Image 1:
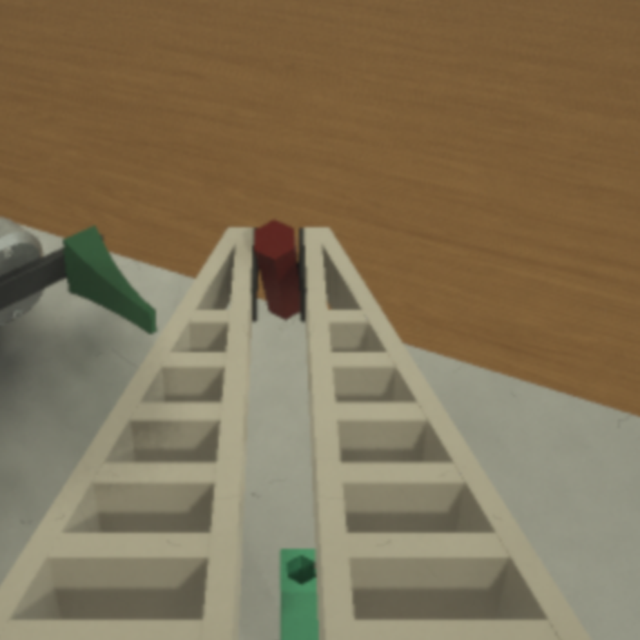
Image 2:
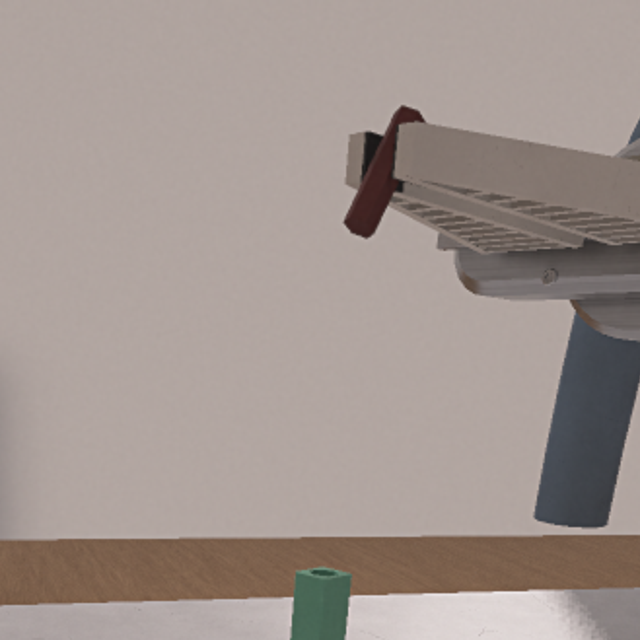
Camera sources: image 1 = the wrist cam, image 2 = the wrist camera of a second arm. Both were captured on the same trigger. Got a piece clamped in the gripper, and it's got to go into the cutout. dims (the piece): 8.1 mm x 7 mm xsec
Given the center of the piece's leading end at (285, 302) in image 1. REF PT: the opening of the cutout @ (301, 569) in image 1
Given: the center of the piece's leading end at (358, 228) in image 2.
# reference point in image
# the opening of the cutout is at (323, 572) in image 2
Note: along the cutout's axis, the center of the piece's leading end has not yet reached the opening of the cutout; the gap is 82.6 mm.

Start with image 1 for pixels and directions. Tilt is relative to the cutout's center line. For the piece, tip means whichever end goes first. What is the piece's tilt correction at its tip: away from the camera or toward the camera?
The tip needs 27.3° toward the camera.

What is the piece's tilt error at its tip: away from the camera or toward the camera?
The tip is off by 27.3° away from the camera.

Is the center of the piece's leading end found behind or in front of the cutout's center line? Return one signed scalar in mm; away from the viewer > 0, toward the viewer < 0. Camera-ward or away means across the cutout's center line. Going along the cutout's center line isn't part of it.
3.8

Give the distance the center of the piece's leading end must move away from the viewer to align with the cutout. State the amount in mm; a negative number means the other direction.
-3.8

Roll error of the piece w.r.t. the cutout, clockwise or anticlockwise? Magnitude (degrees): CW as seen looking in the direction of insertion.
0.8° clockwise
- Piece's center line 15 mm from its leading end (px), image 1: (279, 269)
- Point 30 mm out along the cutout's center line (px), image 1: (303, 490)
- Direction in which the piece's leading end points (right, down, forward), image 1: [0.08, 0.53, 0.84]
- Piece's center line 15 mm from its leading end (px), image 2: (387, 166)
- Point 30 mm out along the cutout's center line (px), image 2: (334, 459)
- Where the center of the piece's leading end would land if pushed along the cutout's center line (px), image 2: (326, 577)
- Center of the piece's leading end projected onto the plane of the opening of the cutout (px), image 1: (284, 555)
